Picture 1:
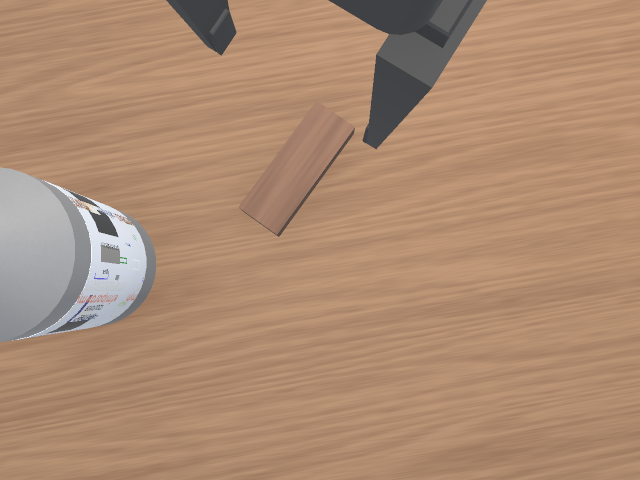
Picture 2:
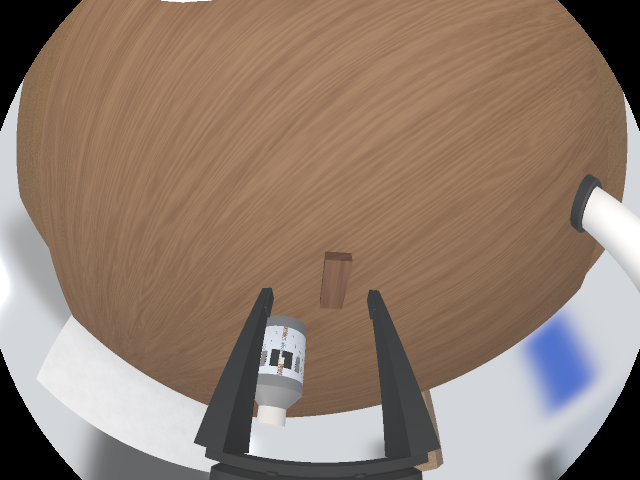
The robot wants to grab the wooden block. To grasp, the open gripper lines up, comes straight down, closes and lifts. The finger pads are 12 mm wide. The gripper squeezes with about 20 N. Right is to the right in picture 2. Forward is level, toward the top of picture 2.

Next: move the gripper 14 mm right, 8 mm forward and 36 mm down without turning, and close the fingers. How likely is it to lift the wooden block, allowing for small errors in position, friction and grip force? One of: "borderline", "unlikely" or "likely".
likely

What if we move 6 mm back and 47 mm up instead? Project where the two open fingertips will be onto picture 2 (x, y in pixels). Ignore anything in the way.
(262, 354) and (376, 356)

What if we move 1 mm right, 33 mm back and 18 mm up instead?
(277, 337) and (365, 338)

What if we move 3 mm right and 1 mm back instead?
(277, 293) and (371, 295)

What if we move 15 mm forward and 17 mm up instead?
(264, 296) and (375, 299)

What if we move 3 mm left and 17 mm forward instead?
(265, 275) and (367, 277)

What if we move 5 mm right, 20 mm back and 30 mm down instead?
(287, 283) and (364, 284)
